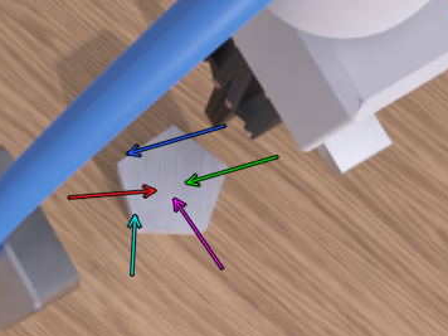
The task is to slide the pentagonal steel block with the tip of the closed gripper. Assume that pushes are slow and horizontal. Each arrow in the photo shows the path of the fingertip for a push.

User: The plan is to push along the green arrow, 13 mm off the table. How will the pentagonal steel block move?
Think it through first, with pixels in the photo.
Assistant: The push goes from [276, 156] to [187, 182].
In the photo, it goes mostly left.
The center of mass is at [169, 187].
The push's line passes through the center of mass.
Pushing left, through the center of mass, slides it with almost no turn.
Answer: It slides along with almost no turn.
